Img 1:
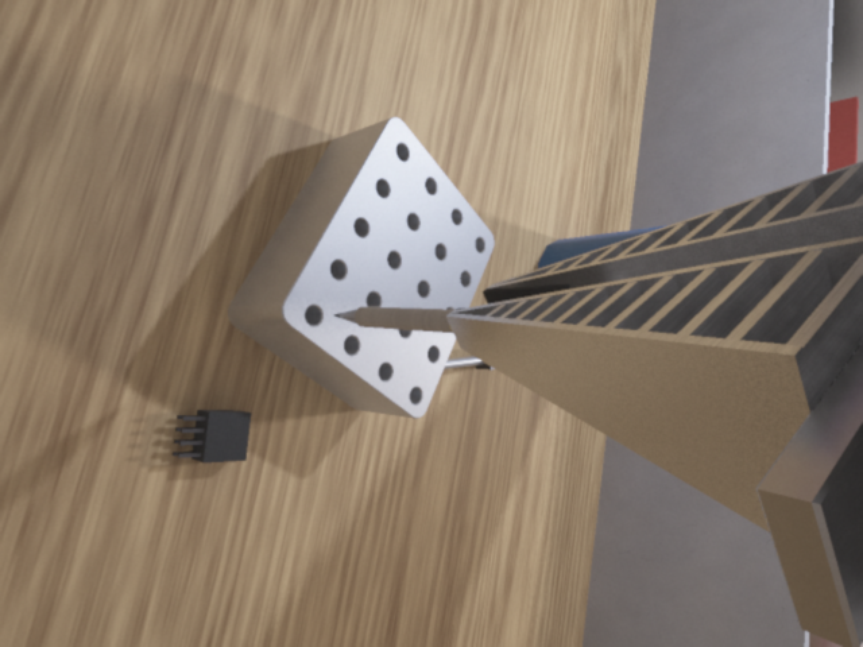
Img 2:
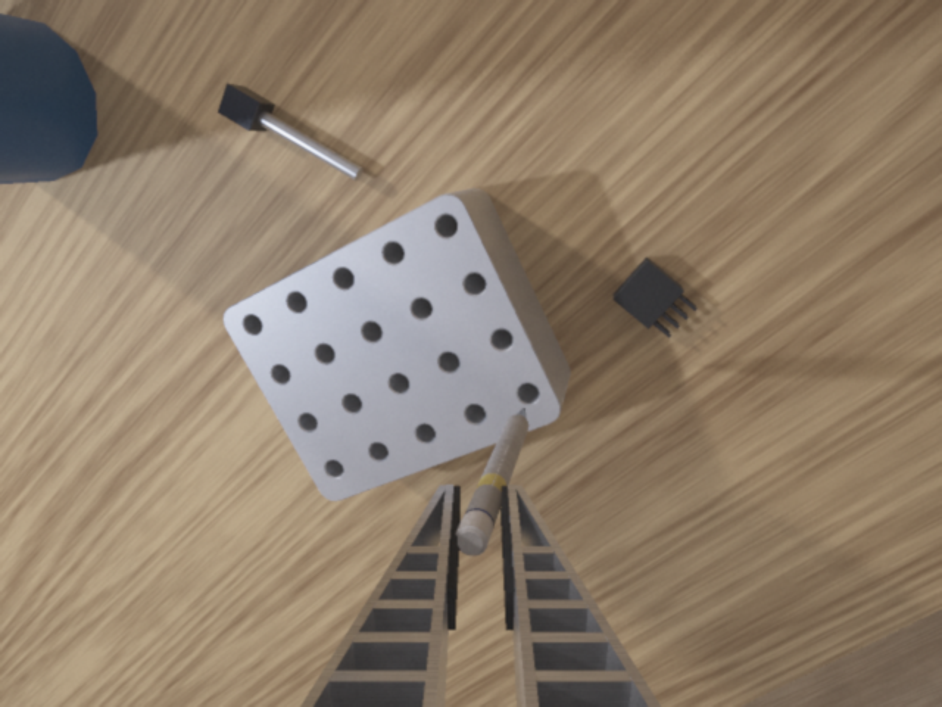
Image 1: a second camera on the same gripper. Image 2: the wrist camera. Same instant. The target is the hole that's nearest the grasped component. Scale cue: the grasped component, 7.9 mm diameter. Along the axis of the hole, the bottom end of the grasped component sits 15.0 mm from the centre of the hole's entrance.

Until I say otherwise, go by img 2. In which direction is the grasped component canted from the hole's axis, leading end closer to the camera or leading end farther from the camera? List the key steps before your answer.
If it were straight, the grasped component would be seen about 24° from end-on
It's seen about 21° from end-on
Its rear end leans 24 - 21 = 3° closer to the camera, so its leading end points farther from the camera
Final answer: farther
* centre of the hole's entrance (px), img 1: (314, 315)
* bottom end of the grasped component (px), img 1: (334, 315)
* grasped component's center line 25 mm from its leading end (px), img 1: (376, 317)
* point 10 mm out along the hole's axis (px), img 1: (328, 315)
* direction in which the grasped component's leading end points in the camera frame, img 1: [-0.75, -0.04, 0.66]
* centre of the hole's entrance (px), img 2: (528, 393)
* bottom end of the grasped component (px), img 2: (524, 408)
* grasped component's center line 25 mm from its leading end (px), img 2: (514, 433)
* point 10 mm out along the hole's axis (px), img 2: (524, 403)
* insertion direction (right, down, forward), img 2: [0.22, -0.30, 0.93]
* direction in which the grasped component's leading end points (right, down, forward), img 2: [0.20, -0.25, 0.95]
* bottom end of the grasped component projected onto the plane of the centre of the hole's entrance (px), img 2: (529, 394)
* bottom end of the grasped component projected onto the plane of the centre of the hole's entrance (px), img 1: (312, 316)
